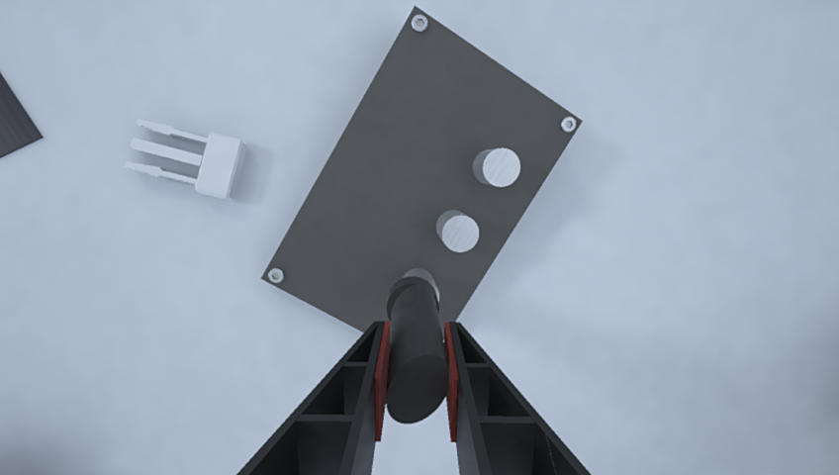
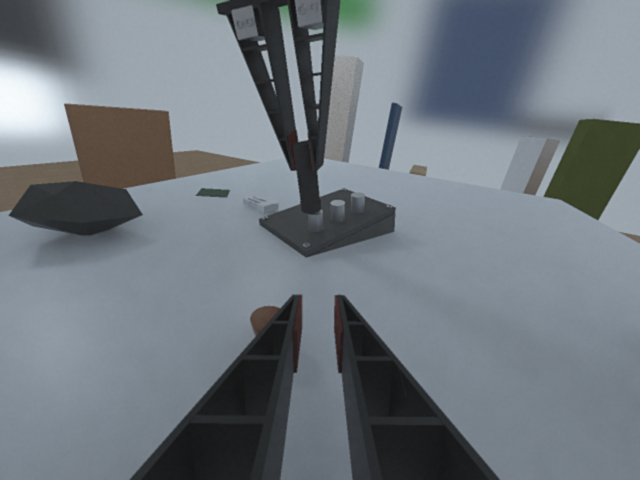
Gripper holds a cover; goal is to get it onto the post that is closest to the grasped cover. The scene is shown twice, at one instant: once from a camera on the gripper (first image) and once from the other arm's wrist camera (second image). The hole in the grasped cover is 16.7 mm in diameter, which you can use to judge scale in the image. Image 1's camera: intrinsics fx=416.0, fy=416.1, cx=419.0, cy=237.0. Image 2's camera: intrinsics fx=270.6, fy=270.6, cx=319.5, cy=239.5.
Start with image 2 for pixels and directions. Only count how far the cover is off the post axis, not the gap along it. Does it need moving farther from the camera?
No.
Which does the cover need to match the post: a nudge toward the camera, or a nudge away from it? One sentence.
It needs a nudge toward the camera.
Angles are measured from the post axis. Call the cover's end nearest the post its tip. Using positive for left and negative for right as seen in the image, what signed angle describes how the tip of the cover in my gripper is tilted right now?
-3.0°
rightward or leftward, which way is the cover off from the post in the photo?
leftward
